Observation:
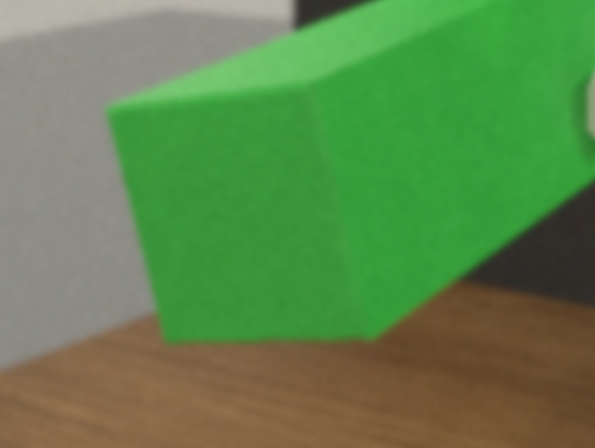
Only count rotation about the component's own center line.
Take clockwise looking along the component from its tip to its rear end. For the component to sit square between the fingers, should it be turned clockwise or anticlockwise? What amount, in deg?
10° clockwise
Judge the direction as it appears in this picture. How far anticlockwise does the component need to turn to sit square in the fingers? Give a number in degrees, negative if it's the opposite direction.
-10
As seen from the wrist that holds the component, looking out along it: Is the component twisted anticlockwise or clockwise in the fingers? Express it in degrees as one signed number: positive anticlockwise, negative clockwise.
-10
